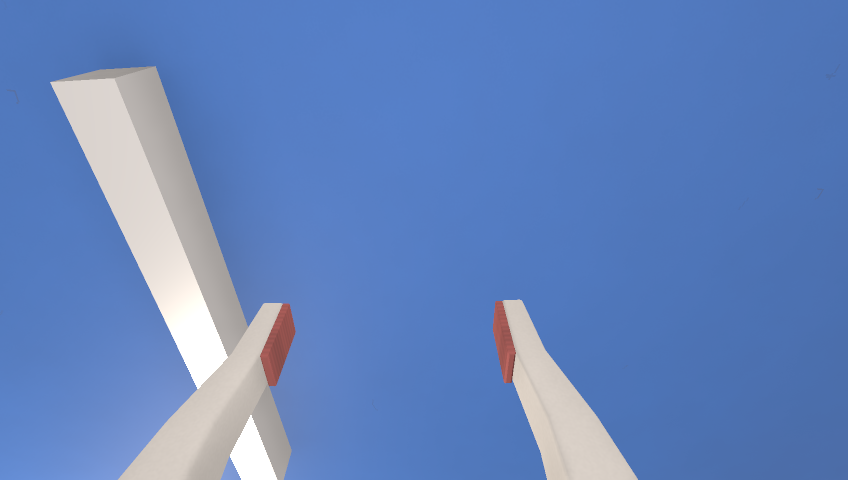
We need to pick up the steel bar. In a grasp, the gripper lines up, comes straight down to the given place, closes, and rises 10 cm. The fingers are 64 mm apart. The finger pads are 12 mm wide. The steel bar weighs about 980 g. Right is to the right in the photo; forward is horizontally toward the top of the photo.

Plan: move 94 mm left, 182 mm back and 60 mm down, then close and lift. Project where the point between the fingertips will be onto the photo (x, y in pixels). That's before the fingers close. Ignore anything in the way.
(266, 469)

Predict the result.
The fingers miss it, and close on air.

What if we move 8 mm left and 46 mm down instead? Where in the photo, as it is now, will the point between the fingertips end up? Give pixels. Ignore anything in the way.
(381, 241)

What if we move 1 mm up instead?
(393, 318)

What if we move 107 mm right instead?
(726, 314)

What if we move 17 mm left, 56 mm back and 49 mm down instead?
(368, 338)

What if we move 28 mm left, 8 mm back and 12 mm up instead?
(299, 363)

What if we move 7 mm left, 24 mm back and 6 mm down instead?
(378, 355)
